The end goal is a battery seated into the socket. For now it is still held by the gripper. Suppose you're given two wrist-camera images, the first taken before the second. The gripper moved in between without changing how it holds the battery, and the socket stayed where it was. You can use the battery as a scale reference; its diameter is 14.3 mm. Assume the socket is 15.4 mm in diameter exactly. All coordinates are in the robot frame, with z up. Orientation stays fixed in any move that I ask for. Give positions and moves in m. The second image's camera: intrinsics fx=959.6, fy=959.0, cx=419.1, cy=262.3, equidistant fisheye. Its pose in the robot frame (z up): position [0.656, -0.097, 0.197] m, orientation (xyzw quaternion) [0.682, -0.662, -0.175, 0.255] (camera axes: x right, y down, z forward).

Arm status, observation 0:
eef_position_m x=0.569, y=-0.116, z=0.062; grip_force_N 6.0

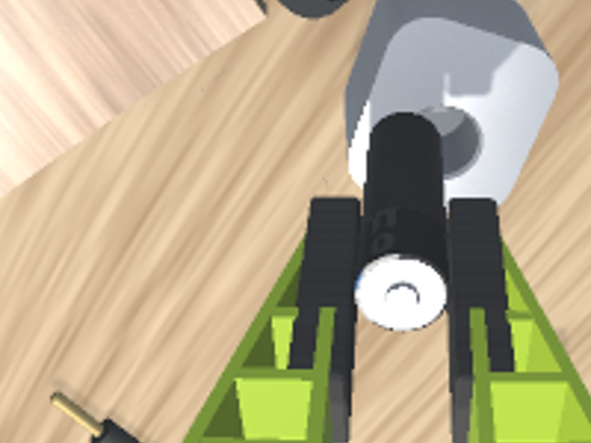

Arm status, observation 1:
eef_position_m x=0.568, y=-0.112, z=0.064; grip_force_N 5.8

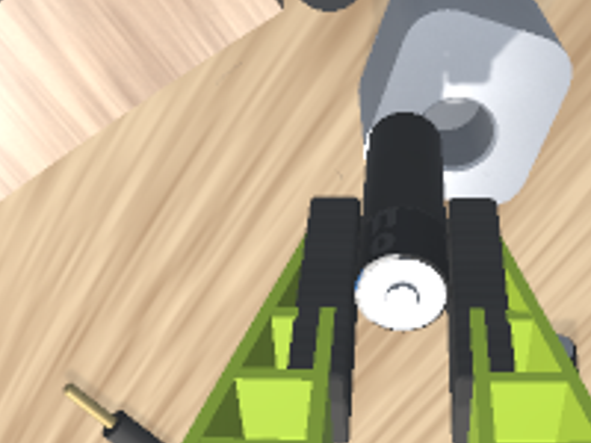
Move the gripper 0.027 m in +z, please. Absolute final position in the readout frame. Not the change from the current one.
x=0.568, y=-0.112, z=0.091

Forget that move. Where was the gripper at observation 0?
x=0.569, y=-0.116, z=0.062
